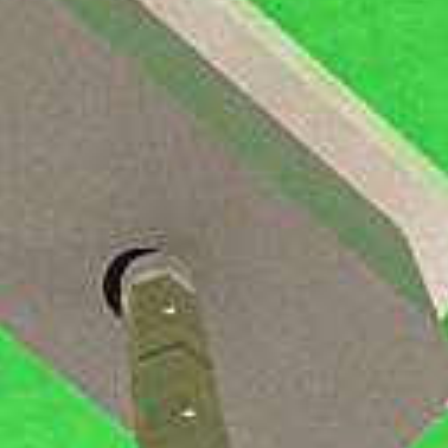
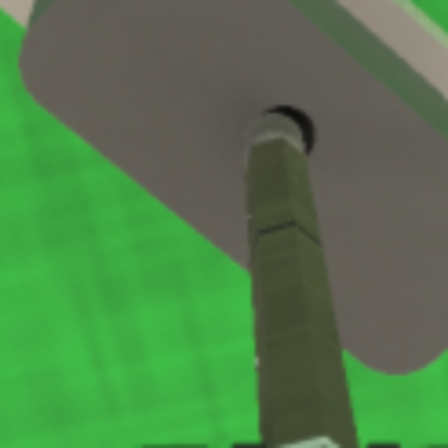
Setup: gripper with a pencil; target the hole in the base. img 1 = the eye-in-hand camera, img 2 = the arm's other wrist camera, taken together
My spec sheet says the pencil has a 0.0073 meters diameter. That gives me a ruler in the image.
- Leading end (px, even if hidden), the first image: x=156, y=285
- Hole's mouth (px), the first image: x=142, y=286
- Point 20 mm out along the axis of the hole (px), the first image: x=136, y=344
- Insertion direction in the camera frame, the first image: [0.00, -0.32, 0.95]
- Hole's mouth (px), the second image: x=283, y=136
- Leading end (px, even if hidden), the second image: x=271, y=138
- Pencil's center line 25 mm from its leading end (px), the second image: x=282, y=226
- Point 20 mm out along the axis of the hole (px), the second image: x=304, y=203
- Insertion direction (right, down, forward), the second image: [0.00, -0.31, 0.95]
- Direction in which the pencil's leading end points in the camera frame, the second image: [0.06, -0.31, 0.95]
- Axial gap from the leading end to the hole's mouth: 0.3 mm
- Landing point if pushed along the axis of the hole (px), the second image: x=271, y=137
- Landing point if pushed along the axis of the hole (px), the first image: x=156, y=285
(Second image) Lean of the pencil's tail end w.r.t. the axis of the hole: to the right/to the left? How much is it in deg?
3 deg left
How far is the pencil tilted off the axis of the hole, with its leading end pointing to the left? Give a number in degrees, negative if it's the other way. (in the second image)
-3
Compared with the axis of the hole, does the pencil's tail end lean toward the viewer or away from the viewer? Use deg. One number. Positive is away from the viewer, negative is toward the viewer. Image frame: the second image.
-1
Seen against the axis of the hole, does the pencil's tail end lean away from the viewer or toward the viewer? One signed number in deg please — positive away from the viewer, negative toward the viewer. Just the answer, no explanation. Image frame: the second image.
-1
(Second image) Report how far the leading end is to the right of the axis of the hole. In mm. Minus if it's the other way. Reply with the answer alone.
-1.4
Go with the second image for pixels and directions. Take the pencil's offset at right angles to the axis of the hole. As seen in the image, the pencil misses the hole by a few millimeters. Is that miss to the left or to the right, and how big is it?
To the left, 1.4 mm
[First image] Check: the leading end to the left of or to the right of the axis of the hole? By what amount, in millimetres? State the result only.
1.4 mm right
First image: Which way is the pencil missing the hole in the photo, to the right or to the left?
It's missing it to the right.
